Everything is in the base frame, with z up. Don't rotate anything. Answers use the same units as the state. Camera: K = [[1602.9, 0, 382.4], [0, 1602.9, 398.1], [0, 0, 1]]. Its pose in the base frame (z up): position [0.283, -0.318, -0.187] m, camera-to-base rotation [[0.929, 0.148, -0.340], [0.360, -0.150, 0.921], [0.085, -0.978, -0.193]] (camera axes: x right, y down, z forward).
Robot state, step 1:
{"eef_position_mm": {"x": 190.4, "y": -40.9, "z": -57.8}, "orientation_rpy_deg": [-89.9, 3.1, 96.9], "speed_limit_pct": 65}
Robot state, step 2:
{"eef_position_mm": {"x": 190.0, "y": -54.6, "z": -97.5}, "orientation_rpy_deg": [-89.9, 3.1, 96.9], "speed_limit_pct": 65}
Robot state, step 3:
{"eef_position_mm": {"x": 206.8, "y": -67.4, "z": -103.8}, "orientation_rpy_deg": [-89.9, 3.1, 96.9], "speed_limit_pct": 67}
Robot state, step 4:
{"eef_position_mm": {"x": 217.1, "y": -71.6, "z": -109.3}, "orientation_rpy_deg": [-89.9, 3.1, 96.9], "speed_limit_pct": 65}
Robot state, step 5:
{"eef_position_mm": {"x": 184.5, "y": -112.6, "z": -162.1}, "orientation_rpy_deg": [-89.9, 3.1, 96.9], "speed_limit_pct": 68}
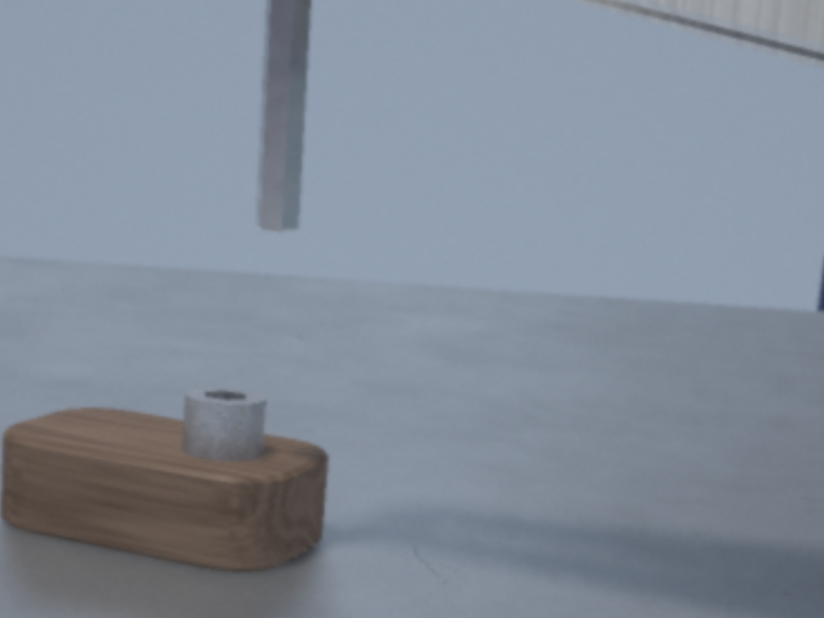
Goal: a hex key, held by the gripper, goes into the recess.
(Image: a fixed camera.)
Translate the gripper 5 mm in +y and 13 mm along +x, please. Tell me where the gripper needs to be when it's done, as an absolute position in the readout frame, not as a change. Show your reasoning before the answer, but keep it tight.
Now at {"x": 184.5, "y": -112.6, "z": -162.1}
Move by {"x": 13.0, "y": 5.0, "z": 0.0}
x: 184.5 + 13.0 = 197.5
y: -112.6 + 5.0 = -107.6
z: -162.1 + 0.0 = -162.1
Answer: {"x": 197.5, "y": -107.6, "z": -162.1}
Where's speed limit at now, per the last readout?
68%
